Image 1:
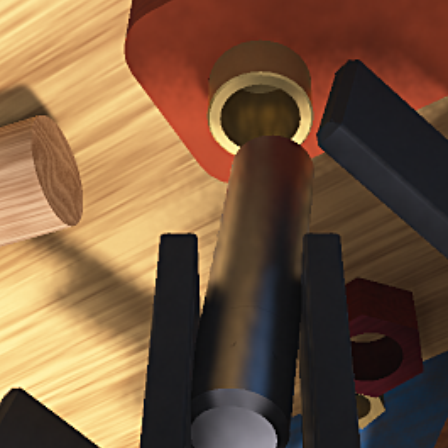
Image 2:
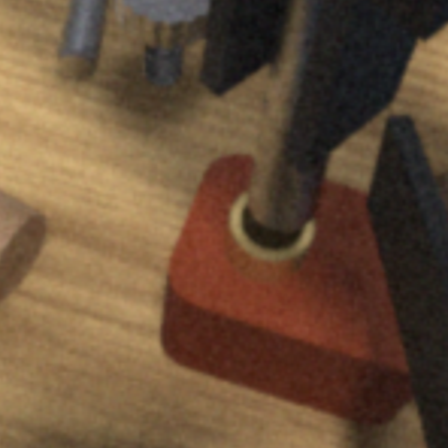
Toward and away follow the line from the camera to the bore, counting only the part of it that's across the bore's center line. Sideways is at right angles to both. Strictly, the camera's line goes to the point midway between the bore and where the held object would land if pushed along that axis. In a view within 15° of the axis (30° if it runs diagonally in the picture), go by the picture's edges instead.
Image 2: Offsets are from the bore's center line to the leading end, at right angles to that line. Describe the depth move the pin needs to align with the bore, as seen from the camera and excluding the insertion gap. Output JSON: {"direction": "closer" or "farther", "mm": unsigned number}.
{"direction": "farther", "mm": 3}
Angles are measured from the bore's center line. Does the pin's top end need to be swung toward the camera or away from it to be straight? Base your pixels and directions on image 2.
The top end needs to be swung toward the camera.
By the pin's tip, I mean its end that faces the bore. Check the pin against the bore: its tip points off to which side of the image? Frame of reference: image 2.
Right
